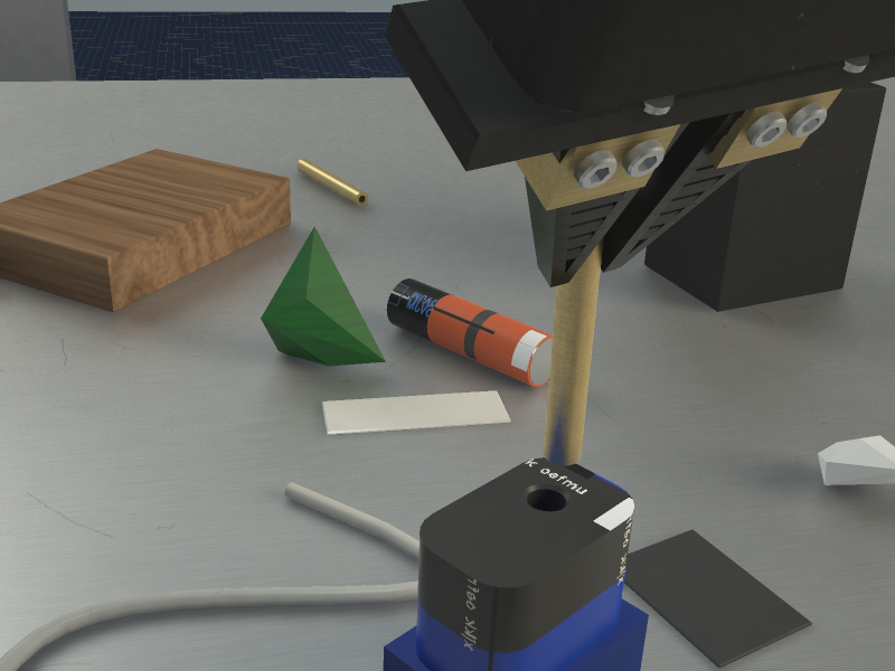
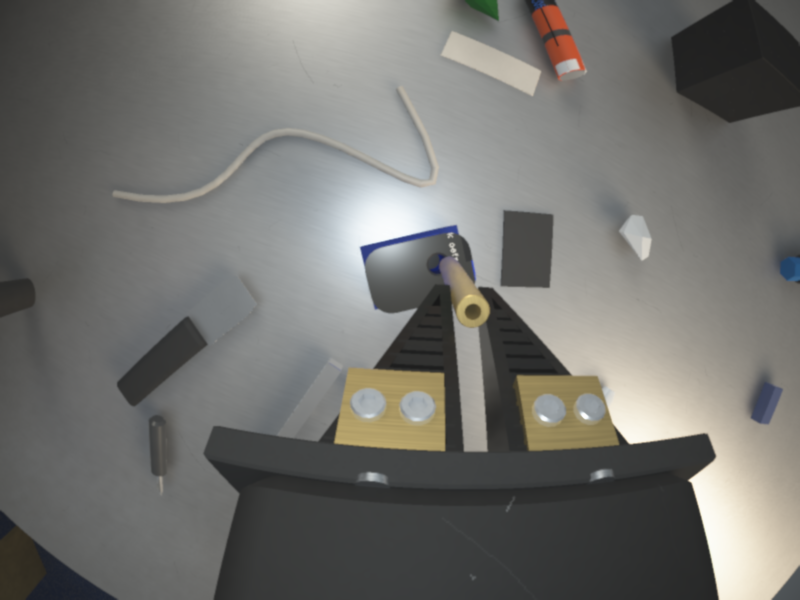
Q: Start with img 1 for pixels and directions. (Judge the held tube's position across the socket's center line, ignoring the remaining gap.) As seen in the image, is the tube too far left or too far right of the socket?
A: Too far right
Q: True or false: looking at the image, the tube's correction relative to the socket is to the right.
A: False
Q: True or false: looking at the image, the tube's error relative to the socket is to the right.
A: True
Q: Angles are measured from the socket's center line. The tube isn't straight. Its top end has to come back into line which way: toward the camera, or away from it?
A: away
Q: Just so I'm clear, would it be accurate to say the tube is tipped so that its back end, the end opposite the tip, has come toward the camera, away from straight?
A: Yes
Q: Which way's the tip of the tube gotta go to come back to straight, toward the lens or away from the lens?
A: Toward
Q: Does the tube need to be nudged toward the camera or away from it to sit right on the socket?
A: Toward it
